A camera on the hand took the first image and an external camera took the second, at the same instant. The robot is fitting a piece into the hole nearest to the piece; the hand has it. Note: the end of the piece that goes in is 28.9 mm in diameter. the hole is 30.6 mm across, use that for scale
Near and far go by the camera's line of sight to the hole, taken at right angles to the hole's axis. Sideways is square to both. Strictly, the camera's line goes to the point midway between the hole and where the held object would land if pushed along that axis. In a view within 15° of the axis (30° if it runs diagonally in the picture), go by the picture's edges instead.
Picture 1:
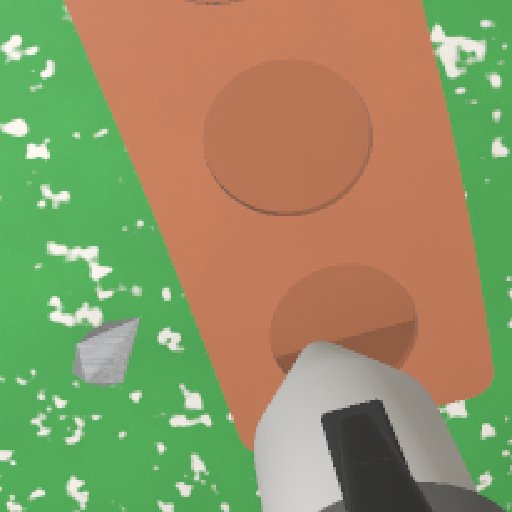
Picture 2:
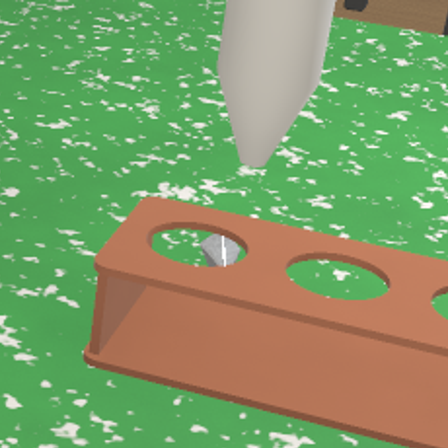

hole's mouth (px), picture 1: (344, 332)
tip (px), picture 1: (320, 359)
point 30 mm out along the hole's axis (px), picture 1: (377, 413)
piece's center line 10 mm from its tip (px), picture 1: (330, 389)
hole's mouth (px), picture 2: (197, 243)
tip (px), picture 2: (252, 162)
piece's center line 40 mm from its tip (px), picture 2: (276, 24)
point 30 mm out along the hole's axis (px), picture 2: (212, 147)
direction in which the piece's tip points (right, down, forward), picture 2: [-0.09, 0.83, 0.56]
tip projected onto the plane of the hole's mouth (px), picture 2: (238, 242)
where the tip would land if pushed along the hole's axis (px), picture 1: (297, 295)
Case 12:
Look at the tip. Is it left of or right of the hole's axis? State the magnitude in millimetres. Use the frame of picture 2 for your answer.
right, 12 mm
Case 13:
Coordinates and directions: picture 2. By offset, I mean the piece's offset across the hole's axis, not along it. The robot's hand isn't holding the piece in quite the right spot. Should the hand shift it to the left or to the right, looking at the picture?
It should shift it to the left.
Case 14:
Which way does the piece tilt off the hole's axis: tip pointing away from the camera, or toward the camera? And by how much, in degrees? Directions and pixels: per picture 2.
0°
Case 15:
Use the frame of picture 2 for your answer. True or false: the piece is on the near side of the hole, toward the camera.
False
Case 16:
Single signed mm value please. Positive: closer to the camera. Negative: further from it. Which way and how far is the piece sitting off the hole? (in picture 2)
-5
